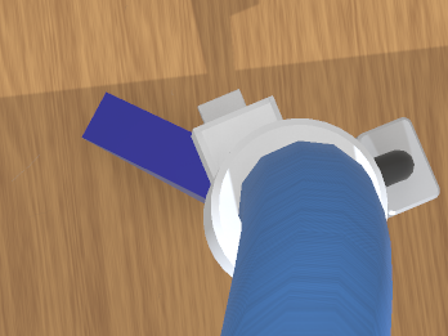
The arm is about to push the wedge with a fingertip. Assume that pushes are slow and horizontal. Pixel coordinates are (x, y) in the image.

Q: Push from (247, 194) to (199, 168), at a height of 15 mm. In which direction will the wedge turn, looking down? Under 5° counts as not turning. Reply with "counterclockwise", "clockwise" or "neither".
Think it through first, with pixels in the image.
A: In the image, it goes mostly left.
The center of mass is at (173, 155).
The push's line passes through the center of mass.
Pushing left, through the center of mass, slides it with almost no turn.
Answer: neither
